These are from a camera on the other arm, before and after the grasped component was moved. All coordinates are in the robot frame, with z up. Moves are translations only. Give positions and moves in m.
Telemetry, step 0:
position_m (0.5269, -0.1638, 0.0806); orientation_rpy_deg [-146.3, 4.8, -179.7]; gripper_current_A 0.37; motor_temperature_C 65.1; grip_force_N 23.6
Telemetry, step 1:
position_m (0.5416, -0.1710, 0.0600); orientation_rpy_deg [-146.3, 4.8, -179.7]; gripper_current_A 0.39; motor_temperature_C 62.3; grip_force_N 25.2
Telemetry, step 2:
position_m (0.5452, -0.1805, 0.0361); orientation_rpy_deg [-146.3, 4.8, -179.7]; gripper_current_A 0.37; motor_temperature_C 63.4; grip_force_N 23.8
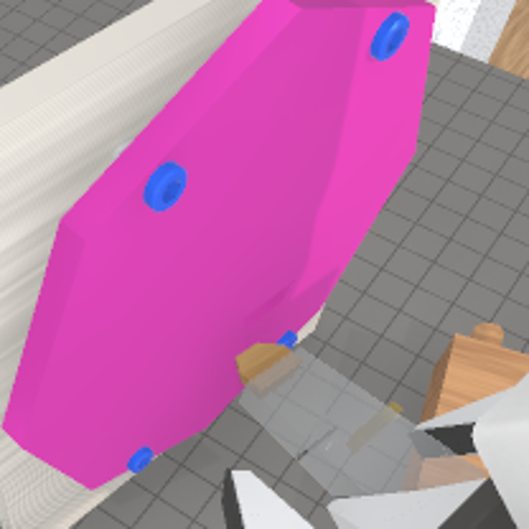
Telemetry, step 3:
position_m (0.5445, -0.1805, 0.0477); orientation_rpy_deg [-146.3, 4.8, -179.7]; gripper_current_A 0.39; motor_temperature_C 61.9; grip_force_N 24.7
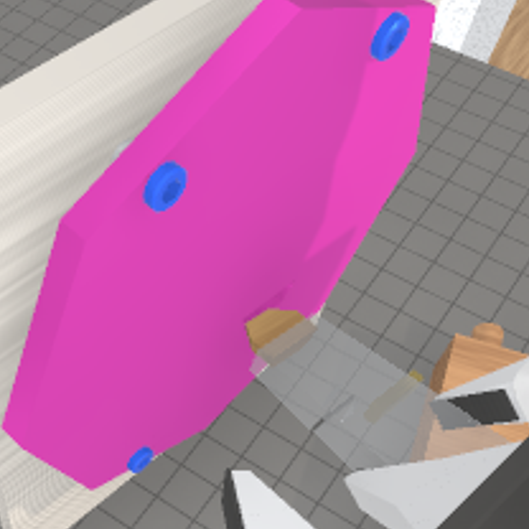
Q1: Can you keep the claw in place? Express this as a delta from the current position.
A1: (0.0000, 0.0000, 0.0000)
